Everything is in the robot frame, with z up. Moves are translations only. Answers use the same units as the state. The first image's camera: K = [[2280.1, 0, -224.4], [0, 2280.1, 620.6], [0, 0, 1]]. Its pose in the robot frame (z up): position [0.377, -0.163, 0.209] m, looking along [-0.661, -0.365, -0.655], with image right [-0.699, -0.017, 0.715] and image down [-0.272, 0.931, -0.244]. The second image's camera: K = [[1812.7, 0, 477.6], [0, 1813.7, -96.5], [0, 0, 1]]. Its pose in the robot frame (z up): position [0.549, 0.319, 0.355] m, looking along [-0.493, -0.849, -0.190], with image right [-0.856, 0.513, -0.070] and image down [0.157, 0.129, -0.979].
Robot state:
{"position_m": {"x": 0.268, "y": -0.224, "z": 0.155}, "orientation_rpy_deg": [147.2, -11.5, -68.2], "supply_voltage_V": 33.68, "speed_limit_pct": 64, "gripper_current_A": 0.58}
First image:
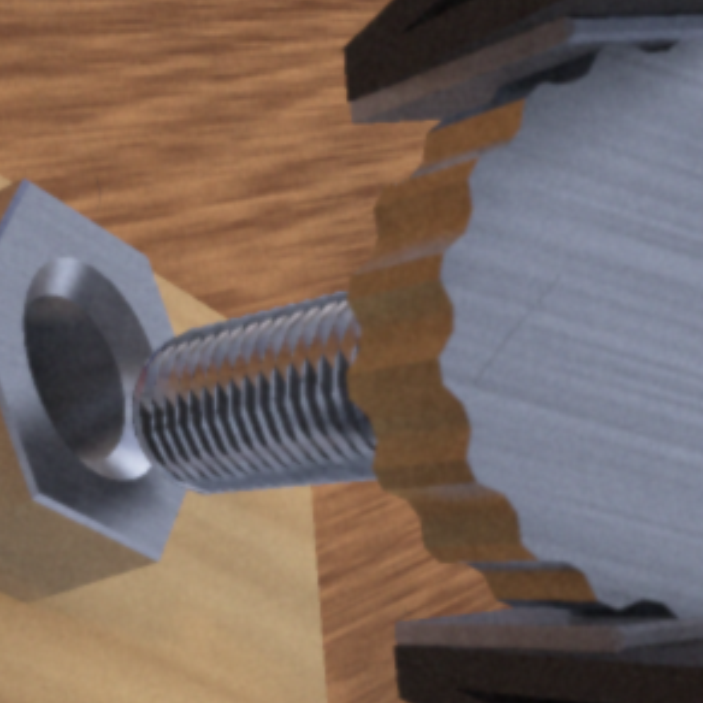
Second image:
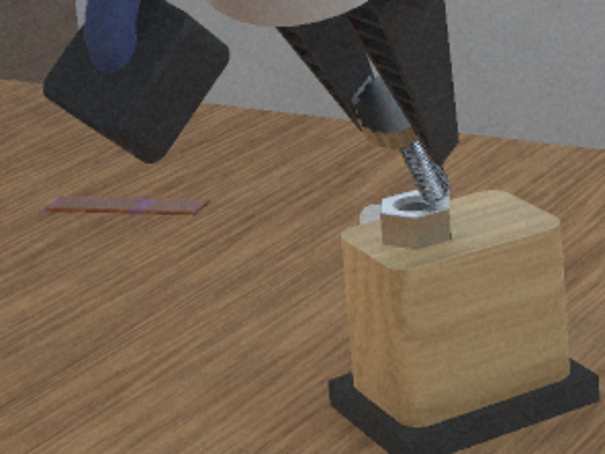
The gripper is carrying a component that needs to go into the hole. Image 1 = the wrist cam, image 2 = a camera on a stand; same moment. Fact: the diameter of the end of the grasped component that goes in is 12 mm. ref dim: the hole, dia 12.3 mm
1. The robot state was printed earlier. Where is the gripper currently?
{"x": 0.268, "y": -0.224, "z": 0.155}
